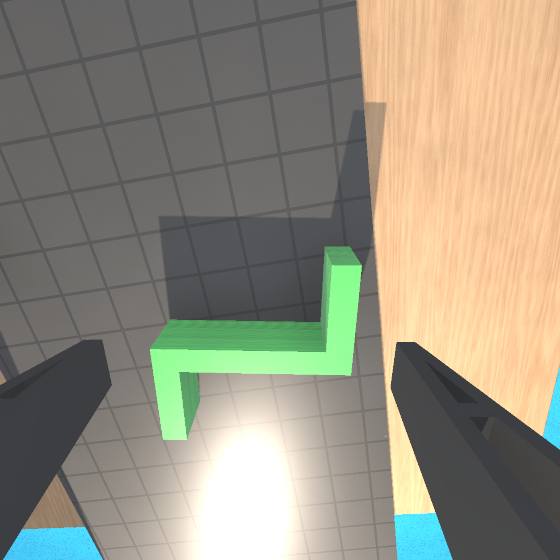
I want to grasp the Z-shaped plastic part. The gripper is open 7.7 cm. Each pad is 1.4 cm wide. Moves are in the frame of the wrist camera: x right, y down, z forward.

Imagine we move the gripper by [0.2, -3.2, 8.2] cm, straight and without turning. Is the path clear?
No

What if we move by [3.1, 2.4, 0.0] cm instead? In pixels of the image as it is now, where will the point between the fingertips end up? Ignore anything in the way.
[363, 452]

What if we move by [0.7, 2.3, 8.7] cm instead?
[276, 367]
